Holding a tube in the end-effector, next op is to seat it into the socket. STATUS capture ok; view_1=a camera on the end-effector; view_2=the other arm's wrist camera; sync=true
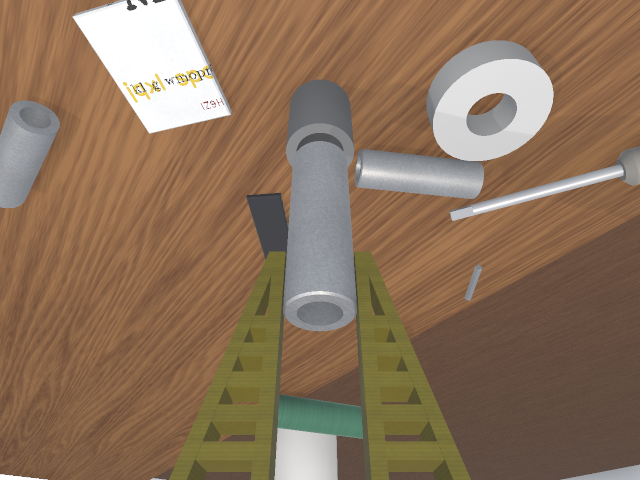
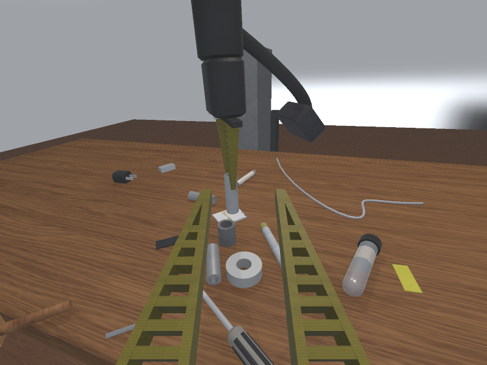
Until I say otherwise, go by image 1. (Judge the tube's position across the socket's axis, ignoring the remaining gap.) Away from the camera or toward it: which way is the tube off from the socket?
toward
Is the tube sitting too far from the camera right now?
No
